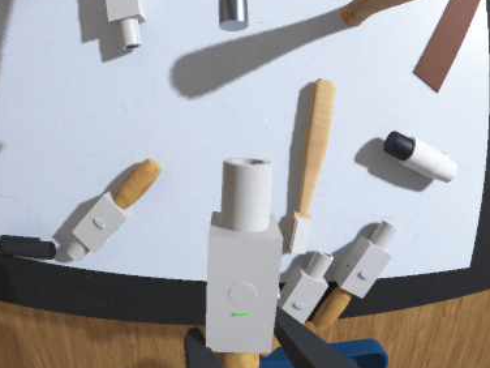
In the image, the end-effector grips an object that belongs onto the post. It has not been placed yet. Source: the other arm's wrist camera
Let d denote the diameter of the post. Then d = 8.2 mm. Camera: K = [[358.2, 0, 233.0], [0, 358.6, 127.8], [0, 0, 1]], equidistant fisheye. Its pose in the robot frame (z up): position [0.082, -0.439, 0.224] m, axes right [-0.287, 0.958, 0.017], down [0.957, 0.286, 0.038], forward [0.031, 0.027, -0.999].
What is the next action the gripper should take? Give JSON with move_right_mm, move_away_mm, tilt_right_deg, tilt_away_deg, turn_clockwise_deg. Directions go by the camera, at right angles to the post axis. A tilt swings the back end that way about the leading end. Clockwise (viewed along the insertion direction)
{"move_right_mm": -2.2, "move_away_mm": 0.3, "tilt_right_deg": 5, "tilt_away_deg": -10, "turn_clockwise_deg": 0}
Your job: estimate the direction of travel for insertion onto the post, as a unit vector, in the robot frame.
[-0.94, -0.32, -0.15]
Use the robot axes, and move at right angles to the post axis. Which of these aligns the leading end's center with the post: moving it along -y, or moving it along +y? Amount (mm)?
-y, 2 mm
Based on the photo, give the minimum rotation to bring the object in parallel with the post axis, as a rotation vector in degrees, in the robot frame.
[3, -10, 5]
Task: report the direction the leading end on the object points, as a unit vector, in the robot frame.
[-0.97, -0.24, 0.03]
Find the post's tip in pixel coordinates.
(233, 25)
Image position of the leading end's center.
(247, 161)
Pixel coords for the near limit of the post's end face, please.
(233, 19)
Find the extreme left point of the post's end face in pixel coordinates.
(218, 26)
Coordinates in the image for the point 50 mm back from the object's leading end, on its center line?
(238, 326)
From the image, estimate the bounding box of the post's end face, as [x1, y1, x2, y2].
[218, 19, 248, 31]
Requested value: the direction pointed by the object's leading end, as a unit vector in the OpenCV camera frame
[0.05, -1.00, -0.07]
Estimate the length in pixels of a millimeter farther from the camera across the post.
1.4
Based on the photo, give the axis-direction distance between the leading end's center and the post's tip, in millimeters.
37 mm
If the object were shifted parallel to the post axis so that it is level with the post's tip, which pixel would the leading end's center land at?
(241, 25)
